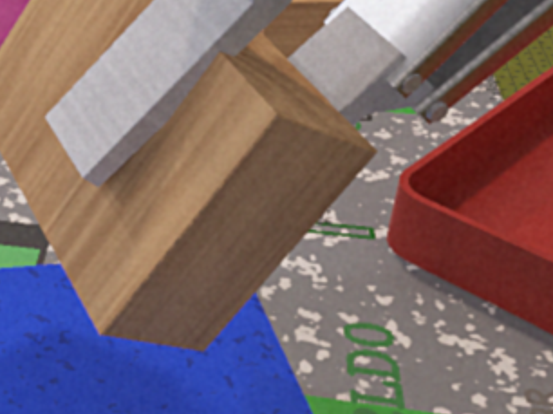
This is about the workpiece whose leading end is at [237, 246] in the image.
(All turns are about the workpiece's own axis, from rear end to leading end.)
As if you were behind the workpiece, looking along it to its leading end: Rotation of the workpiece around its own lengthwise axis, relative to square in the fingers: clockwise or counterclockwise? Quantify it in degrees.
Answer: 14 degrees clockwise

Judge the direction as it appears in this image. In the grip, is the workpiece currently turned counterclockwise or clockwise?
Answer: Counterclockwise

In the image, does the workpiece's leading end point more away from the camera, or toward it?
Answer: Toward

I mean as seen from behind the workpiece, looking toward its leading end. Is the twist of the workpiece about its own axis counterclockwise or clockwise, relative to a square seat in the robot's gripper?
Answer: Clockwise

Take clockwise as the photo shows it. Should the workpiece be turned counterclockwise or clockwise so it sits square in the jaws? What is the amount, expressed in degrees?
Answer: 14 degrees clockwise
